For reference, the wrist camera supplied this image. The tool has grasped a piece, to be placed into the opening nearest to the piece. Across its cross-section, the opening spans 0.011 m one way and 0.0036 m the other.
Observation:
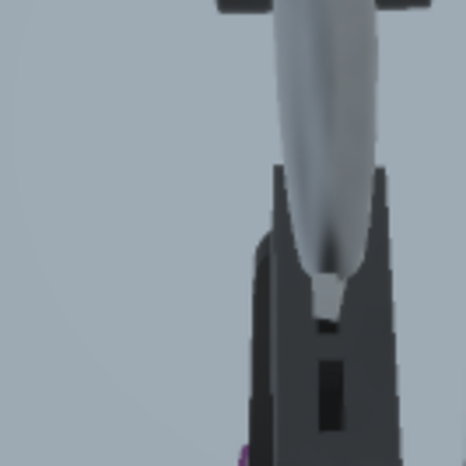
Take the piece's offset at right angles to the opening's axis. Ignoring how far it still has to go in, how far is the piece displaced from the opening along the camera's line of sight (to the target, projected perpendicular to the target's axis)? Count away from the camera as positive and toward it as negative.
-2.9 mm

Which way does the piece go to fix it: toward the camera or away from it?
Away from the camera, 2.9 mm.

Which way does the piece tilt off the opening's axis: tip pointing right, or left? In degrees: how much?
4 degrees right

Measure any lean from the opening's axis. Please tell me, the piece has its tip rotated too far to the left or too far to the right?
Too far to the right.

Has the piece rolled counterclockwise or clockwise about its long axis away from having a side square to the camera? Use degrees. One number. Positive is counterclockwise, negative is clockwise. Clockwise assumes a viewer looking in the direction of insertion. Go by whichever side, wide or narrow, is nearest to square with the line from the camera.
-12

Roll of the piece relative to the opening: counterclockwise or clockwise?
Clockwise

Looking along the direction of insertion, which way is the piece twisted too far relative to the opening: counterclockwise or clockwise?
clockwise

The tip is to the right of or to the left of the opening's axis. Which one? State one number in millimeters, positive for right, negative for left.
0.3

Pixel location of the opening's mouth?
[329, 301]

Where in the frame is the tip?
[332, 287]

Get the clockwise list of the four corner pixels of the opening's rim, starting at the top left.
[316, 269], [340, 269], [342, 334], [317, 334]

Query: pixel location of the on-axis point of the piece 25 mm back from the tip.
[330, 194]

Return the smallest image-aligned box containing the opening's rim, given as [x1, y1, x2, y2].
[316, 269, 342, 334]

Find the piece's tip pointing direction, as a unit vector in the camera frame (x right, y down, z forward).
[-0.02, 0.57, 0.82]

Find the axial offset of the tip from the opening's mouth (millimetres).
9.8

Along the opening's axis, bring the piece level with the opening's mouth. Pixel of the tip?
[329, 318]

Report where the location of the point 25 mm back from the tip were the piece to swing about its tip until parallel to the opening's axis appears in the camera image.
[343, 194]
